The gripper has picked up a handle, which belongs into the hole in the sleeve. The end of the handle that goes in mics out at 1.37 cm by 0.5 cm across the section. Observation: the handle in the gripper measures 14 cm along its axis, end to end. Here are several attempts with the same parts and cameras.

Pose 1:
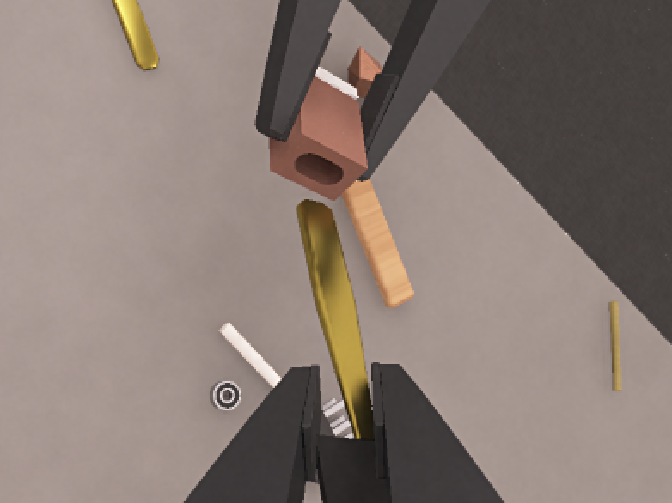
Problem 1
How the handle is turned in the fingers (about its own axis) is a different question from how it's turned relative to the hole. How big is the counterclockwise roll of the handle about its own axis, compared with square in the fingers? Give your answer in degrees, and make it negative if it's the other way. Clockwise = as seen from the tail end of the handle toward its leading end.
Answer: -26
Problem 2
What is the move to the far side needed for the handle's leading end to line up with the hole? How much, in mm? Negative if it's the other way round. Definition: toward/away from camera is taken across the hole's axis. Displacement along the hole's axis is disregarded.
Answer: -3
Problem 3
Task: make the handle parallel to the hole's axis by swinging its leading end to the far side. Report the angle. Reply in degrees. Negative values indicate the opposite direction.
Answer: -8
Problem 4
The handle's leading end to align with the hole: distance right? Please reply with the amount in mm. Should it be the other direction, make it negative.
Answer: 3
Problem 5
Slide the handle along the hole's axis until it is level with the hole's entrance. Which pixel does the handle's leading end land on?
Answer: (311, 177)
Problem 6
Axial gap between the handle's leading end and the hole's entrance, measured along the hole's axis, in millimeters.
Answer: 13 mm

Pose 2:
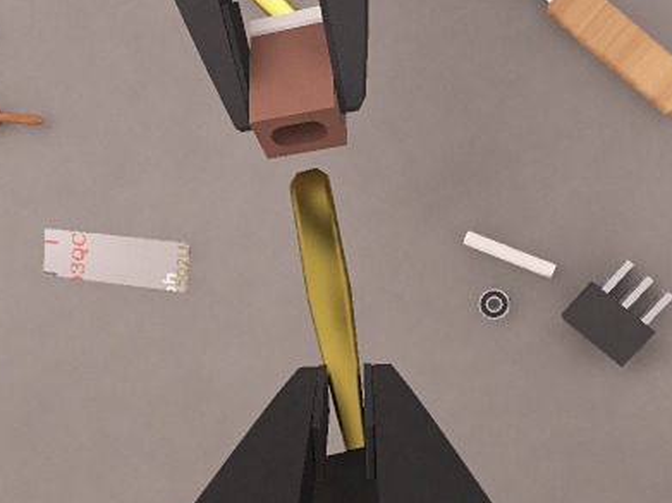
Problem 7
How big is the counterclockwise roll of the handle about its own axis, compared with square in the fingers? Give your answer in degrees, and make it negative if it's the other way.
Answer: 9
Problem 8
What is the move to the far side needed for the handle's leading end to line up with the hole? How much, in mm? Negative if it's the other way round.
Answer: -5
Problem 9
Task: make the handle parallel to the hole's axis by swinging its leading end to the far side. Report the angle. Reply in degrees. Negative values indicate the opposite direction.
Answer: -9
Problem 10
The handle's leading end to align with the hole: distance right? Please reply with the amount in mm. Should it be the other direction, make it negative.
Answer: -2
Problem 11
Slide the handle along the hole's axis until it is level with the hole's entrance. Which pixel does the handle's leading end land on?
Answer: (307, 143)
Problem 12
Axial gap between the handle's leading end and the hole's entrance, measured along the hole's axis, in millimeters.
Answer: 12 mm

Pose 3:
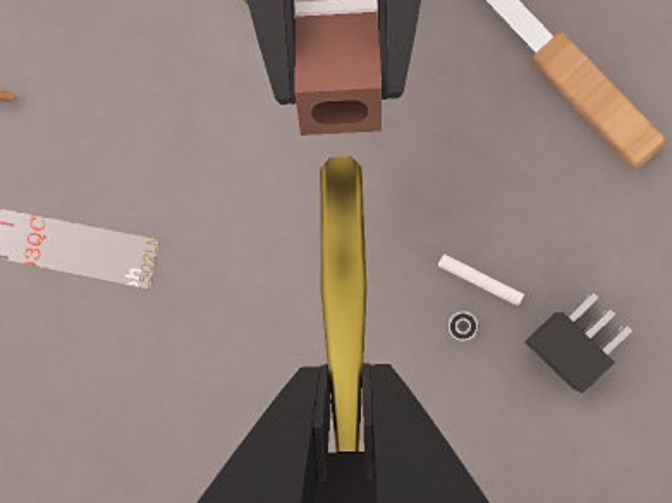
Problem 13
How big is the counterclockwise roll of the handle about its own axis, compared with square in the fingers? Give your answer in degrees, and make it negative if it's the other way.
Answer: 0
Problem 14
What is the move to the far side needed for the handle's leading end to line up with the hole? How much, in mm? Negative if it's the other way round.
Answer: 0
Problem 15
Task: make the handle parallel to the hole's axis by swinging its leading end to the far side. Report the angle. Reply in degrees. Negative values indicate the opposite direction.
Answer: 0
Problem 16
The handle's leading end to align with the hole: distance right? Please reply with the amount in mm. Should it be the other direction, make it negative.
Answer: 0
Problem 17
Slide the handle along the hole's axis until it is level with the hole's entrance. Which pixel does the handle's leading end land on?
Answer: (339, 112)
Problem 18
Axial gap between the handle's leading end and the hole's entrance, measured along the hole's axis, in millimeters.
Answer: 21 mm

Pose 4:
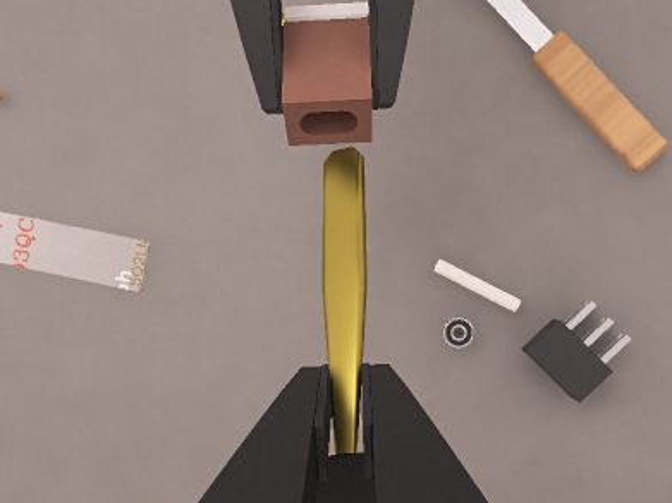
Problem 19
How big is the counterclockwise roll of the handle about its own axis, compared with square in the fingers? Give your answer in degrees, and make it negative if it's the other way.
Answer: 17
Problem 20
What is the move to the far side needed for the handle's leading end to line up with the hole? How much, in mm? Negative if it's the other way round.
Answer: -1
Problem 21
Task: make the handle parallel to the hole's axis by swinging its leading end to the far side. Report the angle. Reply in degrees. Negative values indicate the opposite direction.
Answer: 2
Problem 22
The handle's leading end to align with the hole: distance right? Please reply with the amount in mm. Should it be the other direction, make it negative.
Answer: -5
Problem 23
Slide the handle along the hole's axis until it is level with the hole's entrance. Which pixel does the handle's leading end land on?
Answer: (342, 124)
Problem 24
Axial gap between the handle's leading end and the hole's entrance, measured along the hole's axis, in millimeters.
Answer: 11 mm

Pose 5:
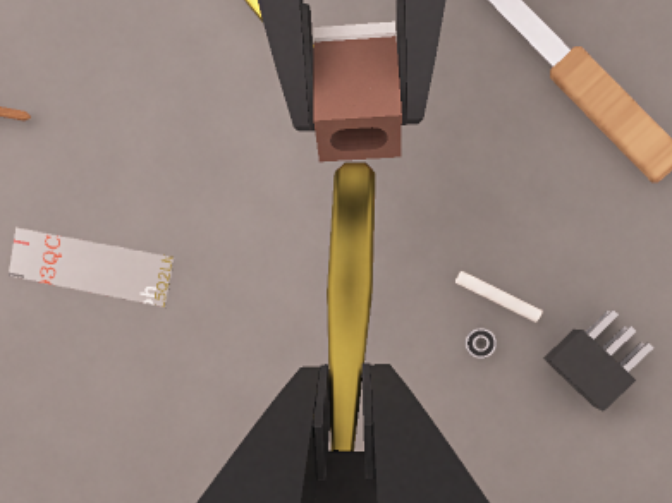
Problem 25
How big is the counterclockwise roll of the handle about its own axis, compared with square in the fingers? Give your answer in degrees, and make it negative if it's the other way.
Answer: 0
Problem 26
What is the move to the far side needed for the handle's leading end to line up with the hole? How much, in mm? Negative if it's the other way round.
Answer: 0
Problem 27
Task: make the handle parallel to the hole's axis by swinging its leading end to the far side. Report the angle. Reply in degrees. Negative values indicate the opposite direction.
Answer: -2
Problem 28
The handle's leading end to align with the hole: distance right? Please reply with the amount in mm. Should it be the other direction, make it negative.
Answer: 2
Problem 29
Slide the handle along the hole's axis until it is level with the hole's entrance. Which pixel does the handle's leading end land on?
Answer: (354, 140)
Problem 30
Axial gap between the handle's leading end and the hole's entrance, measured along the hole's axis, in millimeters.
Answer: 10 mm

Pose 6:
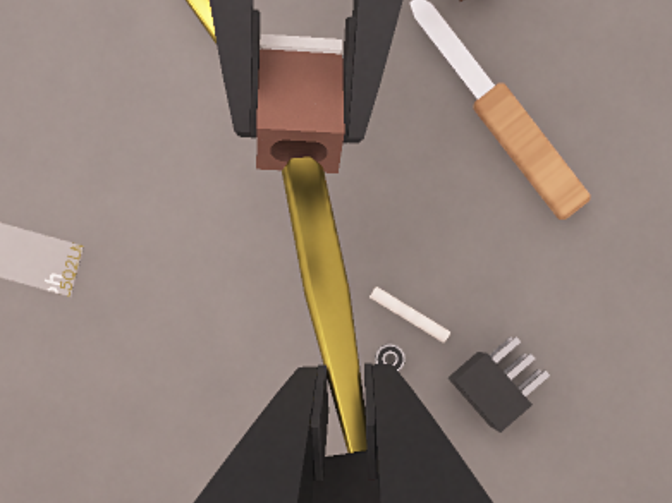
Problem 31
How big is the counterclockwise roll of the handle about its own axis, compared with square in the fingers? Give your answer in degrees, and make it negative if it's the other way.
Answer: -9
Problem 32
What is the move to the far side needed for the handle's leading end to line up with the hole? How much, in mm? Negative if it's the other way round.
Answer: 5
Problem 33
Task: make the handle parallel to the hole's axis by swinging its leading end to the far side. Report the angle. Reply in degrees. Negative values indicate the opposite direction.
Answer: 0
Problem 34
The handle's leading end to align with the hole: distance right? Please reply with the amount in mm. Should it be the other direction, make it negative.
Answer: -1
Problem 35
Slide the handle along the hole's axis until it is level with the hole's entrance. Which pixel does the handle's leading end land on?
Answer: (300, 140)
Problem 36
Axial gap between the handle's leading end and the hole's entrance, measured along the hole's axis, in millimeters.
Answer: 8 mm

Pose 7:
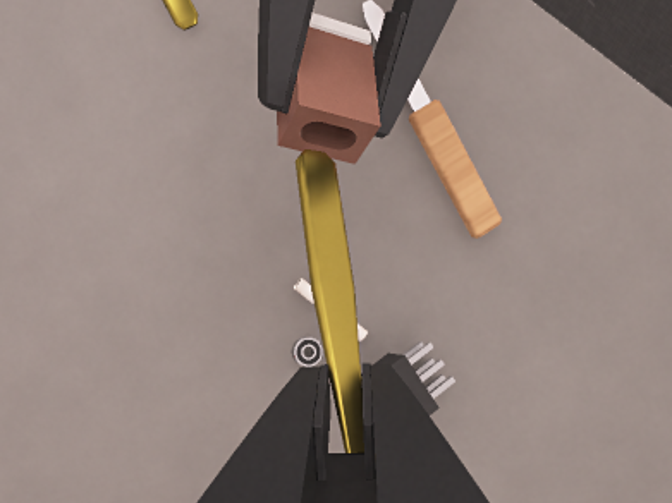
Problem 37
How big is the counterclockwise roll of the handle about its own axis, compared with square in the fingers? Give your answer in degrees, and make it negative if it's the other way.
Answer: -25
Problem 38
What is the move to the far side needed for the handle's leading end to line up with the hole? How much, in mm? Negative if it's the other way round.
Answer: 3
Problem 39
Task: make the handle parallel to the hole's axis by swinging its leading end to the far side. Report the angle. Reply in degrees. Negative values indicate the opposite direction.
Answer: 2
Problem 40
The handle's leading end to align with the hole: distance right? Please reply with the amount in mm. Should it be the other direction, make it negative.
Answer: 5
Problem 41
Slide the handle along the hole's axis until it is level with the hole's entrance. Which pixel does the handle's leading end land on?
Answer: (312, 131)
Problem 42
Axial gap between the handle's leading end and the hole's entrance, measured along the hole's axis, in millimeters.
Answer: 9 mm

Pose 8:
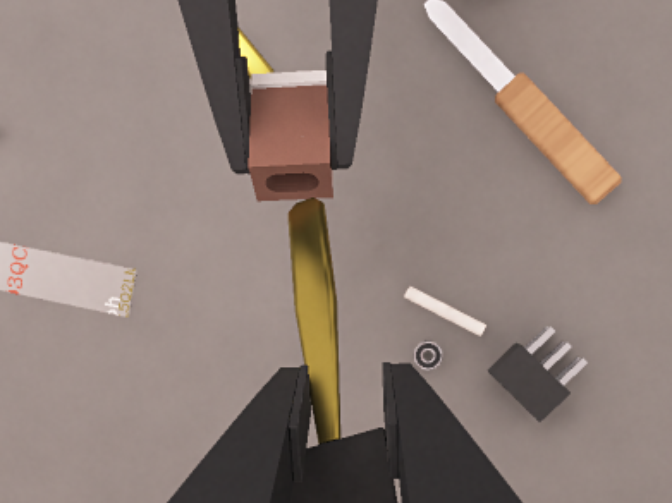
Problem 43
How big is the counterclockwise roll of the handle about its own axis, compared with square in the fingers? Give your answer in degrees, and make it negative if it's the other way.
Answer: 17
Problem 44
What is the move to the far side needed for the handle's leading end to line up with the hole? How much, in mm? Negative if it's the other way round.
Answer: 3
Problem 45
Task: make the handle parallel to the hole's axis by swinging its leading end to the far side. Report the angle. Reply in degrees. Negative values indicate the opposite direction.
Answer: -16
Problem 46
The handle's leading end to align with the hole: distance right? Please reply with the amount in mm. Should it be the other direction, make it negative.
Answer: -5
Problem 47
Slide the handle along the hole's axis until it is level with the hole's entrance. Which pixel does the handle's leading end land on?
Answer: (305, 178)
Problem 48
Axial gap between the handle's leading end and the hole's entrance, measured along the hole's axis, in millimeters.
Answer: 11 mm
